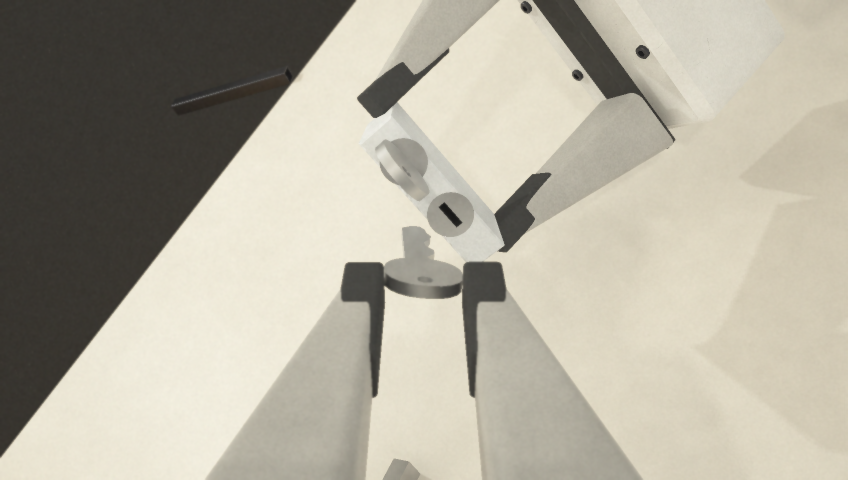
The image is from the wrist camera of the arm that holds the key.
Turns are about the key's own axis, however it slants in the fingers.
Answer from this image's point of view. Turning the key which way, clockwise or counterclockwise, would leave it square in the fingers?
Counterclockwise
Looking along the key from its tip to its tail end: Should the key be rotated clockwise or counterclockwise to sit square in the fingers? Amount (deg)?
6 deg clockwise
